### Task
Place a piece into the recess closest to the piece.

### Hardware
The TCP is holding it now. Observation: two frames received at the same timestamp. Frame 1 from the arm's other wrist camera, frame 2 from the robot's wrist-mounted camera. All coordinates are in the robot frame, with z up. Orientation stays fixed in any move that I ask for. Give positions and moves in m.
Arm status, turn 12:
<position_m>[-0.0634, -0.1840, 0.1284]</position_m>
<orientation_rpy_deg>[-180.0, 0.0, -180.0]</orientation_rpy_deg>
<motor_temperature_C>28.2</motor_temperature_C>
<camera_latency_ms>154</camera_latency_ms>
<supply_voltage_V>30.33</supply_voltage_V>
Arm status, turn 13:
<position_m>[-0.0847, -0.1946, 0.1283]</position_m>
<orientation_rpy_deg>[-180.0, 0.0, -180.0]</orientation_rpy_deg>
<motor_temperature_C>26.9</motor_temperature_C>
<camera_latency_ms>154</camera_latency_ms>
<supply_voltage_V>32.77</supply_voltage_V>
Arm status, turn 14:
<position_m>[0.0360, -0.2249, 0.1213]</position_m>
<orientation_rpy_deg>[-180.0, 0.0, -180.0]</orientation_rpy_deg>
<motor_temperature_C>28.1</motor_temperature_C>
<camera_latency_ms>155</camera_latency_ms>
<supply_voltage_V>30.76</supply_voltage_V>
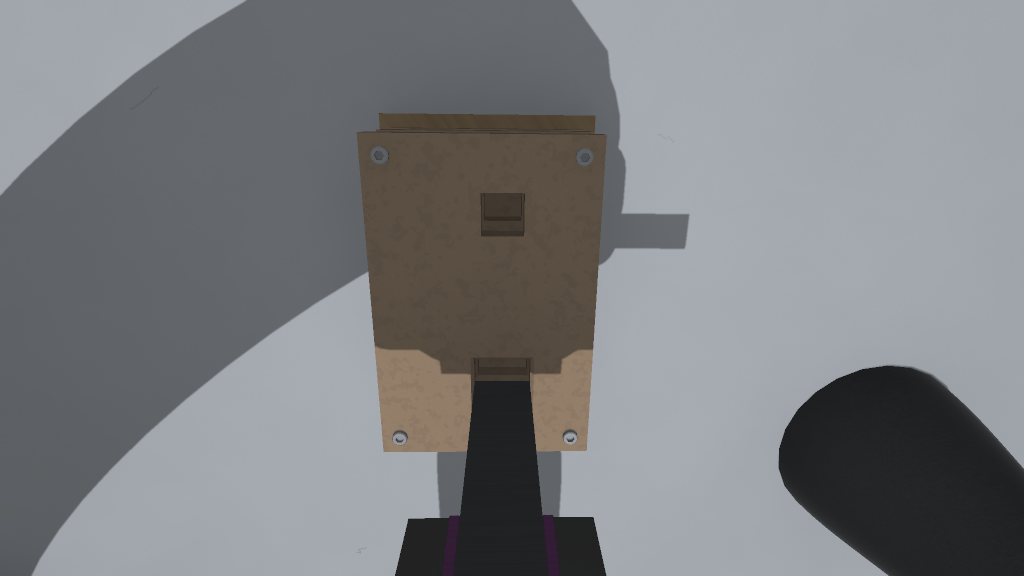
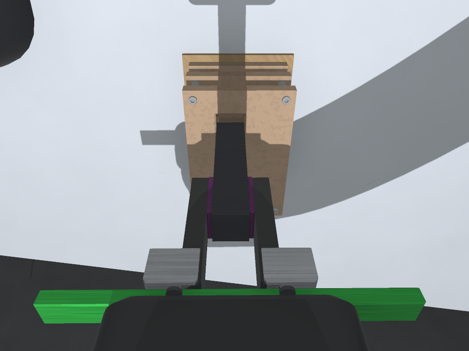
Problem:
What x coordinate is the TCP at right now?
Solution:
0.0360
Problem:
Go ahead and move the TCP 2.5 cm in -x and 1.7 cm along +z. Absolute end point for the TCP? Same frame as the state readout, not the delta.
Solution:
[0.0110, -0.2249, 0.1383]
